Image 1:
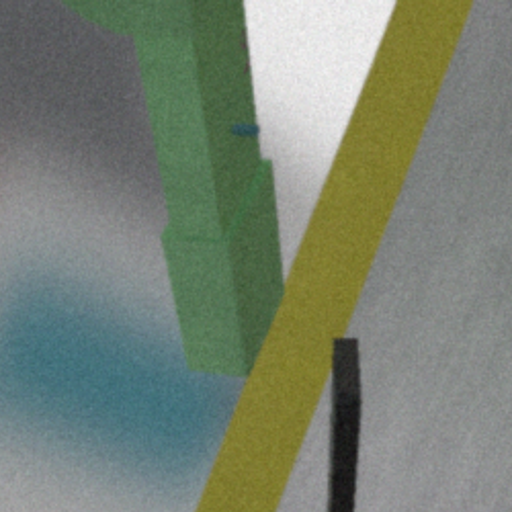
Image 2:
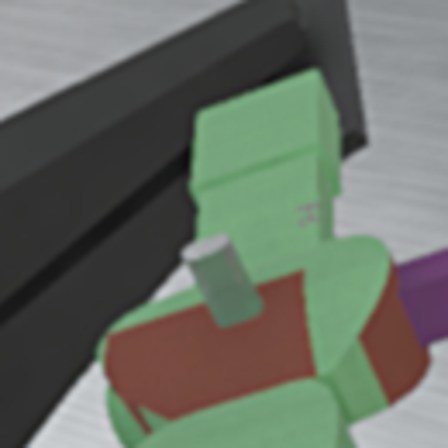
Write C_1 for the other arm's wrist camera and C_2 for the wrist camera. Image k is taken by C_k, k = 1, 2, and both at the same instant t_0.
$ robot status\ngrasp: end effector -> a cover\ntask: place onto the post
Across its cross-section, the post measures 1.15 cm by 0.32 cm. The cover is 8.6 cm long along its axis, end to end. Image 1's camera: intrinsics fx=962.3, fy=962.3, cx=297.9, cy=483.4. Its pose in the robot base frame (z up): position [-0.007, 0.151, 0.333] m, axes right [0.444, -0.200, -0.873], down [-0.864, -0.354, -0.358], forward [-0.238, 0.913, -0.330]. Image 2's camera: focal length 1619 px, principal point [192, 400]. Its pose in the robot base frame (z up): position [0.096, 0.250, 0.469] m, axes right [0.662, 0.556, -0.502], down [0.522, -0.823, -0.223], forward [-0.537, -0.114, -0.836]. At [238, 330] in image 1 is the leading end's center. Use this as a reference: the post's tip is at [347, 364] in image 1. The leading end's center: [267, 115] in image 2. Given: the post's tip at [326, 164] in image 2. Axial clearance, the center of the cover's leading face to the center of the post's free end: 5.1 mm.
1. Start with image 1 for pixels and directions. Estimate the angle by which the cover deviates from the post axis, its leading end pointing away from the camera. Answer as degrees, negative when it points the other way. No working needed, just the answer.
0

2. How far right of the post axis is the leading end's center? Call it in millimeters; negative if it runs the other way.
-12.9

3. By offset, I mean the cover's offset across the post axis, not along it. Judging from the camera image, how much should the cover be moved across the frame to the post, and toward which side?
12.9 mm toward the right

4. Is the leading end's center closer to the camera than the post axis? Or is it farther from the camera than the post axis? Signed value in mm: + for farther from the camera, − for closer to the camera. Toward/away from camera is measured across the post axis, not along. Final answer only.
+0.2

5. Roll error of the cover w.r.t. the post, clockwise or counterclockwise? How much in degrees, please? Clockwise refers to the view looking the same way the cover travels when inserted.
15° clockwise

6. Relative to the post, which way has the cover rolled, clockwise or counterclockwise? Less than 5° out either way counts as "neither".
clockwise

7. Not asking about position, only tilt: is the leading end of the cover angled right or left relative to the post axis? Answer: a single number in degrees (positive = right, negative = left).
+4
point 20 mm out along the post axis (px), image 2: [336, 256]
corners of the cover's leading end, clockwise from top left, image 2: [196, 112], [317, 67], [339, 119], [219, 161]
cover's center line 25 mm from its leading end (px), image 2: [266, 225]
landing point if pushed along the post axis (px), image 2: [266, 94]
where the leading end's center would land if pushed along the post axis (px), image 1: [240, 363]

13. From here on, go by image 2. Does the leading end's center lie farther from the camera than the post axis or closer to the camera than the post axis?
closer

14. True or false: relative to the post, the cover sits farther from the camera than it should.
False
